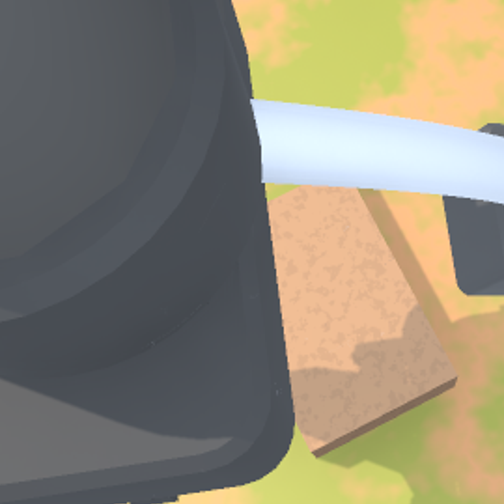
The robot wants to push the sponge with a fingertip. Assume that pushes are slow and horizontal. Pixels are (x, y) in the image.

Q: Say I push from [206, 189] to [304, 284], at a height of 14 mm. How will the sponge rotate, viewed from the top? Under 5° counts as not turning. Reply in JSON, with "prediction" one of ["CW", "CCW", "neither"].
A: {"prediction": "neither"}
